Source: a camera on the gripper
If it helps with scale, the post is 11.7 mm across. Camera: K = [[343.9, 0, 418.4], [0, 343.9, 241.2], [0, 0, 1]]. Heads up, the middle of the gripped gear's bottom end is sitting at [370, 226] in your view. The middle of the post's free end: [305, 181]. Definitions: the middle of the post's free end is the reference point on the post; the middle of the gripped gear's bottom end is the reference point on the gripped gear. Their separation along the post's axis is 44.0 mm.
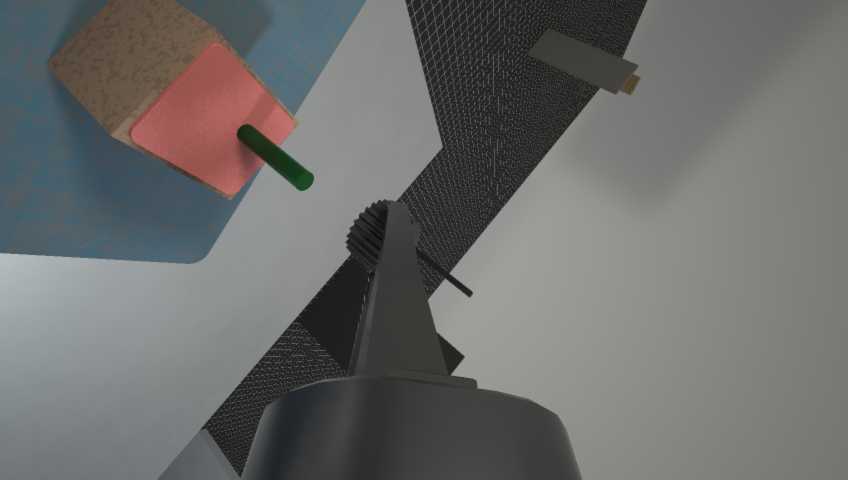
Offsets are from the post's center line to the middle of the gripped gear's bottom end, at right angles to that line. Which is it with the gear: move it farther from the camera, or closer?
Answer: Move it closer to the camera, 7.6 mm.
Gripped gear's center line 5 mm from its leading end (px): [377, 232]
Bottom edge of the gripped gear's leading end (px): [352, 249]
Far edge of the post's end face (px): [310, 186]
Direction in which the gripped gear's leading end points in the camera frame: [-0.74, -0.57, 0.35]
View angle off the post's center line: 49°
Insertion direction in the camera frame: [-0.74, -0.57, 0.35]
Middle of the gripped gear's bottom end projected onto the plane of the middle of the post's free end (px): [316, 183]
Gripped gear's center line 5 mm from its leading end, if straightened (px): [377, 232]
